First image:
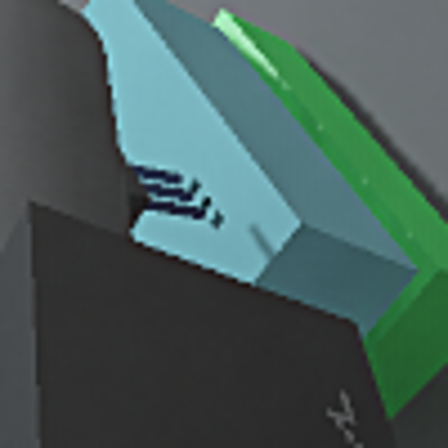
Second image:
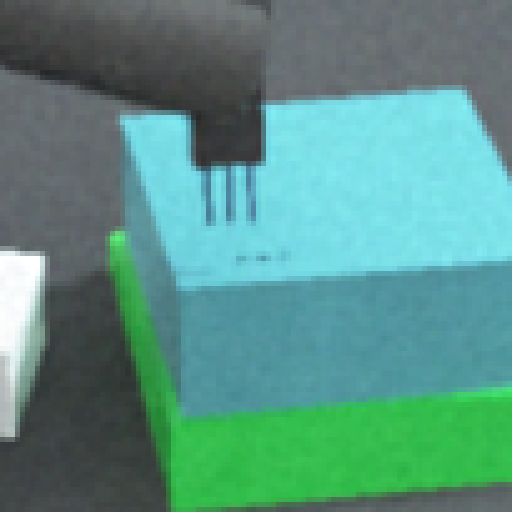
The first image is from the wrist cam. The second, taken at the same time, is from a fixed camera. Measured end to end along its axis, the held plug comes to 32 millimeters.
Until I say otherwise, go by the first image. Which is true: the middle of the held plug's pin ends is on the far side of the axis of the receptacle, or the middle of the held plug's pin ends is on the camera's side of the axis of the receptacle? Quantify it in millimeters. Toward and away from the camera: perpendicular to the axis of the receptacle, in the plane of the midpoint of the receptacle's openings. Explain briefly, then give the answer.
The first image: tip at [191, 196], receptacle at [205, 203]
The second image: tip at [230, 223], receptacle at [262, 257]
Let g be the gap along the axis, d the offset away from the first image's camera, and s the offset downward in the first image
s ≈ -0.1 mm
In the first image it looks 1.3 mm out along the axis: 0.75 g + 0.66 d = 1.3
In the second image it looks -3.7 mm across the axis (right is positive): 0.85 d - 0.53 s = -3.7
Solving: g = 5.6 mm, d = -4.4 mm
Final answer: 4.4 mm to the camera's side
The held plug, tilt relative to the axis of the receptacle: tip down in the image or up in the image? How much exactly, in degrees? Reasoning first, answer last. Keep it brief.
Tip at [191, 196]
10 mm back along its center line: [98, 179]
If it were straight, that would be at [109, 162]
The difference has a component of 19.1 px down in the image
At about 11.8 px/mm, that's 19.1 / 11.8 = 1.6 mm
Its rear end leans asin(1.6 / 10) = 9° that way, so its tip points up in the image
Final answer: 9° up
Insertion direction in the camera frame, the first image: [0.77, 0.38, 0.52]
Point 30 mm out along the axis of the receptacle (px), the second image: [259, 22]
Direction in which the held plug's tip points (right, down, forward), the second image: [0.06, 0.94, 0.35]
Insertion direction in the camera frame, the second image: [0.04, 0.86, 0.51]
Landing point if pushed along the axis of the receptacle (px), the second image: [231, 267]
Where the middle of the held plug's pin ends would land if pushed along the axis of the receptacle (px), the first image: [235, 214]
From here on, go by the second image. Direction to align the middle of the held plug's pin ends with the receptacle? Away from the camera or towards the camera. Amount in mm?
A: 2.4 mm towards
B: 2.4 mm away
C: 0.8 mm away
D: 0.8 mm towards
B
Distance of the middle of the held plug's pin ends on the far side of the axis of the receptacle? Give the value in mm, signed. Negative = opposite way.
-2.4
